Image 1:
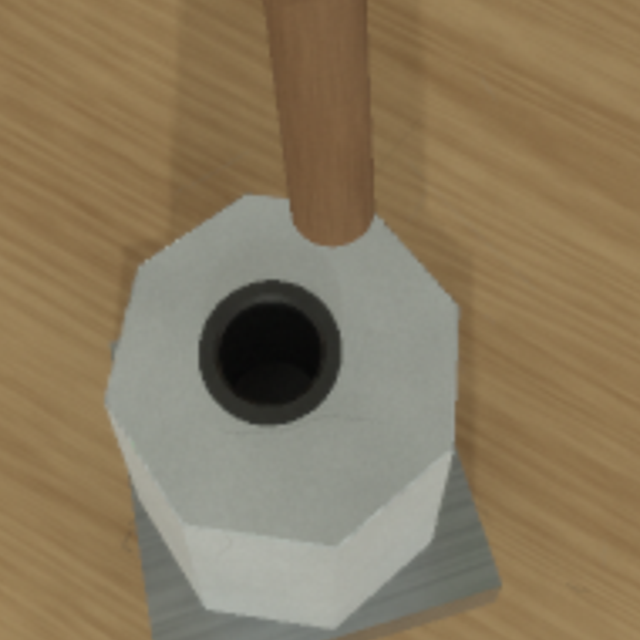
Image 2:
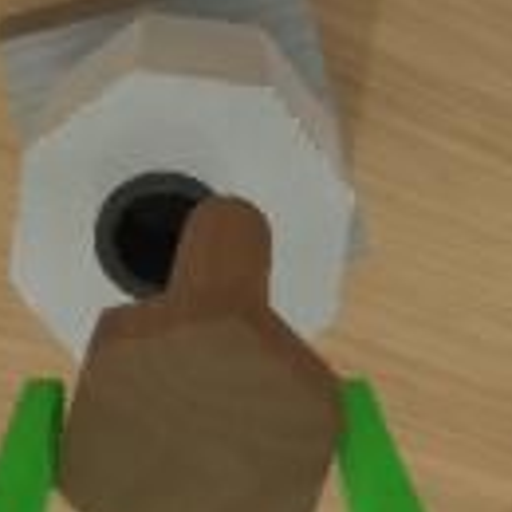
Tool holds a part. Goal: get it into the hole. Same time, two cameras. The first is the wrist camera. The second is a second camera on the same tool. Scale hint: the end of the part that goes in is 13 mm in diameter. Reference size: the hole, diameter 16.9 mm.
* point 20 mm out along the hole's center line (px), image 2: (159, 286)
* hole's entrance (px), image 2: (163, 239)
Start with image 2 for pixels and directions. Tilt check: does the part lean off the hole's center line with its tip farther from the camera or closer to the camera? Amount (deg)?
farther, 4°
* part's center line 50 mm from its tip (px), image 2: (207, 368)
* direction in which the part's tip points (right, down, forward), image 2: [0.07, -0.20, 0.98]
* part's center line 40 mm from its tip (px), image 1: (318, 35)
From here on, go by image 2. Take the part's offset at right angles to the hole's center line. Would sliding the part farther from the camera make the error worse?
No
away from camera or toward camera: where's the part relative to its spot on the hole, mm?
toward camera, 10.8 mm
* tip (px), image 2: (227, 237)
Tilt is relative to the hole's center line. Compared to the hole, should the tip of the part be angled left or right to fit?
Left.
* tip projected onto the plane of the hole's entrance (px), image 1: (331, 287)
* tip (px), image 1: (332, 209)
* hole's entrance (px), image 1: (270, 348)
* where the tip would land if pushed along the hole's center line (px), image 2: (225, 180)
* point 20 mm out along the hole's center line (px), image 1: (265, 294)
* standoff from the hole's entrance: 26.7 mm
